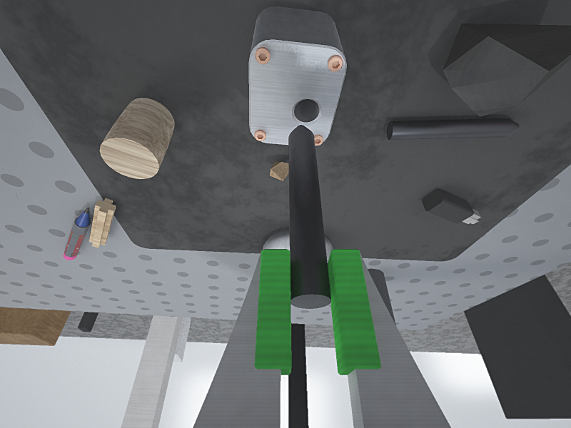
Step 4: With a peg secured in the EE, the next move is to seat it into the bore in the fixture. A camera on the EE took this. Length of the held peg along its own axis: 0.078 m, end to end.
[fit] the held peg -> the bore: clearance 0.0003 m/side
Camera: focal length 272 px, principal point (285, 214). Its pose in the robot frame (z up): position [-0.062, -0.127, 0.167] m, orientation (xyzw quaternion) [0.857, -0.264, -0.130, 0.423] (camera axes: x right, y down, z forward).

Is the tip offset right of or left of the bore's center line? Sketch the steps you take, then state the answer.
Tip at (300, 129), bore at (306, 112)
Gap along the axis ≈ 8.5 mm
Pushed straight in, it lands at (300, 118)
Its miss has a component of 7.1 px left
Scale that way ≈ 2.19 px/mm
Offset = 7.1 / 2.19 = 3.2 mm
Answer: left
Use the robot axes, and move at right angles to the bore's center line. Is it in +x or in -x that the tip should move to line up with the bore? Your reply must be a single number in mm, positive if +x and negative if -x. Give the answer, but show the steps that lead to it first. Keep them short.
Move right ≈ 3.2 mm, along [0.89, -0.46, 0.00]
Move away from the camera ≈ -2.6 mm, along [-0.46, -0.89, 0.00]
x: 3.2 × 0.89 + -2.6 × -0.46 = 4.0 mm
Answer: 4.0
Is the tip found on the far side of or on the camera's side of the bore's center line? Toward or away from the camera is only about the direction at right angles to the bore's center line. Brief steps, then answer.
Tip at (300, 129), bore at (306, 112)
Gap along the axis ≈ 8.5 mm
Pushed straight in, it lands at (300, 118)
Its miss has a component of 5.1 px away from the camera
Scale that way ≈ 1.94 px/mm
Offset = 5.1 / 1.94 = 2.6 mm
Answer: far side
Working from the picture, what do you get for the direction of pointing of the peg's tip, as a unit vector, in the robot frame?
[0.00, 0.00, -1.00]
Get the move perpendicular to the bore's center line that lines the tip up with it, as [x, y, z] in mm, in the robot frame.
[4.1, 0.8, 0.0]
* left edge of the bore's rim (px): (294, 113)
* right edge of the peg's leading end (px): (305, 128)
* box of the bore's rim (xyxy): [294, 100, 319, 123]
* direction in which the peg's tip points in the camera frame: [0.00, -0.79, 0.61]
